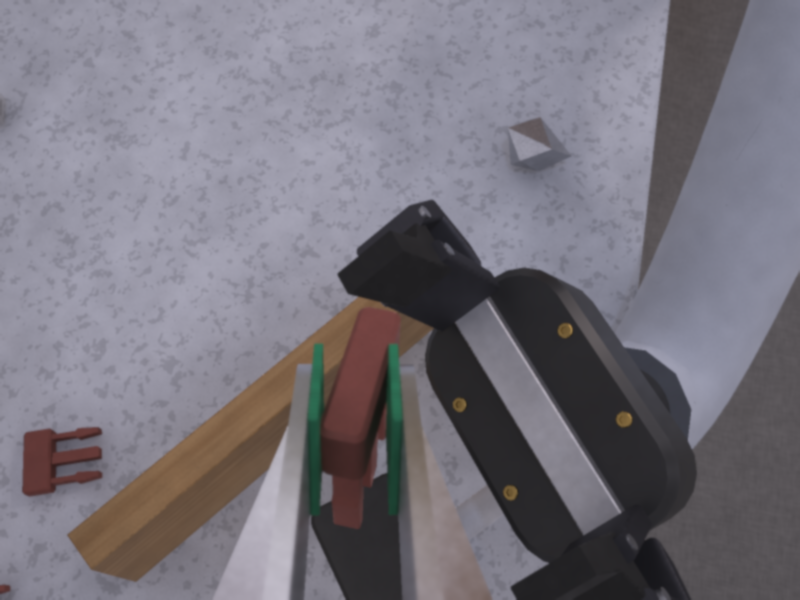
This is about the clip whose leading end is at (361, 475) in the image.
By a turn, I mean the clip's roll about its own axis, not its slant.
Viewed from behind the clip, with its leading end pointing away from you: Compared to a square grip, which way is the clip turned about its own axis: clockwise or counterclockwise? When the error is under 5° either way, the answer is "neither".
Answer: Clockwise
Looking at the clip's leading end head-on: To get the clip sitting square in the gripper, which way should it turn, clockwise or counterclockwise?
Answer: Clockwise
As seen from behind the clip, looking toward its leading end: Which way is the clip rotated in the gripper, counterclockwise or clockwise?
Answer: Clockwise
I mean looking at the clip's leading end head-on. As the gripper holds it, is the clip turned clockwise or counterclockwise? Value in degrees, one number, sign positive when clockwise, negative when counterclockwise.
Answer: -14
